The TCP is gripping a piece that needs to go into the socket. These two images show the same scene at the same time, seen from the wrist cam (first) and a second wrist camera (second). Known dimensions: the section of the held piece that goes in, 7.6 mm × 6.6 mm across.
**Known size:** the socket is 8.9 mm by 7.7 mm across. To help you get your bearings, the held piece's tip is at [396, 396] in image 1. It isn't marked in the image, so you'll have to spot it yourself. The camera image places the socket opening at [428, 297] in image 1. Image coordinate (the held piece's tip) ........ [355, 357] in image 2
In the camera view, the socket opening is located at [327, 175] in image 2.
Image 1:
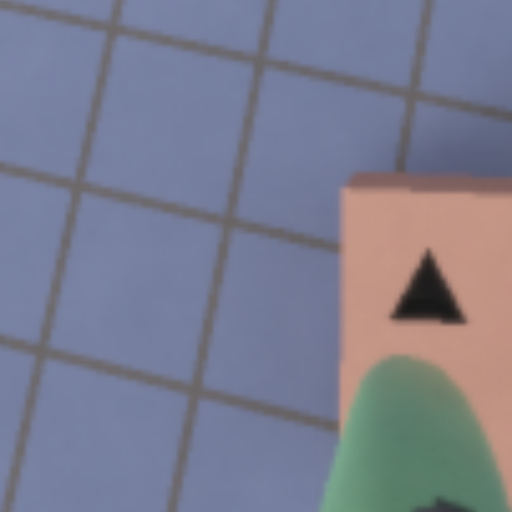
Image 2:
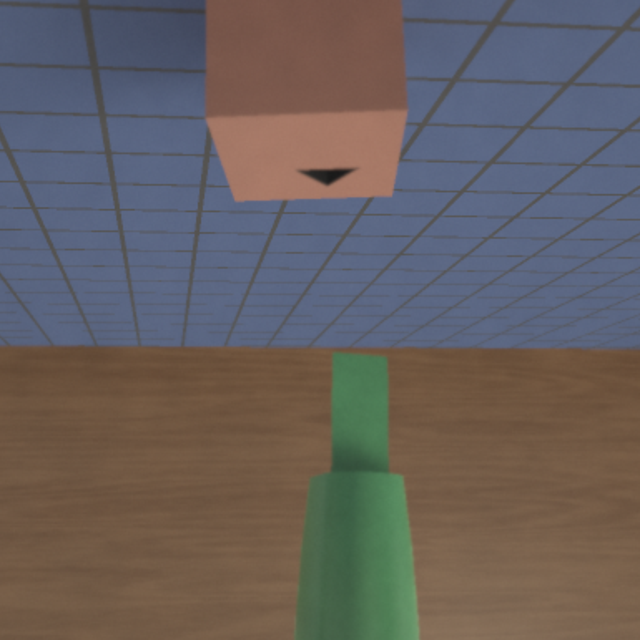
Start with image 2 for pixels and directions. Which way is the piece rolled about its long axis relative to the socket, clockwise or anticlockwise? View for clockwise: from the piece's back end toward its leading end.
Clockwise
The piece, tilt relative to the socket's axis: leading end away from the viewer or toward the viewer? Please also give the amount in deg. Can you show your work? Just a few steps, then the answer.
If it were straight, the piece would be seen about 82° from end-on
It's seen about 78° from end-on
Its back end leans 82 - 78 = 4° toward the viewer, so its leading end points away from the viewer
Final answer: 4° away
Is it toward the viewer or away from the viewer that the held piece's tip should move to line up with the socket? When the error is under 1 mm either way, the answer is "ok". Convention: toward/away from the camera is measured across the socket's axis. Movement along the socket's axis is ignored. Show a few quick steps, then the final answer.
Leading end at [355, 357], socket at [327, 175]
Gap along the axis ≈ 27.9 mm
Pushed straight in, it lands at [347, 162]
Its miss has a component of 12.0 px toward the viewer
Scale that way ≈ 2.26 px/mm
Offset = 12.0 / 2.26 = 5.3 mm
Final answer: Away
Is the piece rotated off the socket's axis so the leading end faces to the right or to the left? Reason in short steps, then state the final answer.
Leading end at [355, 357]
30 mm back along its center line: [354, 597]
If it were straight, that would be at [364, 596]
The difference has a component of 9.8 px to the left
At about 8.08 px/mm, that's 9.8 / 8.08 = 1.2 mm
Its back end leans asin(1.2 / 30) = 2° that way, so its leading end points to the right
Final answer: Right
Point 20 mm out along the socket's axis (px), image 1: [426, 326]
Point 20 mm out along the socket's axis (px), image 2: [331, 307]
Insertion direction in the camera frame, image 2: [-0.01, -0.96, 0.28]
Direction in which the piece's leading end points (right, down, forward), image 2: [0.04, -0.94, 0.35]
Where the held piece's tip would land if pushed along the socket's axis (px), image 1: [402, 345]
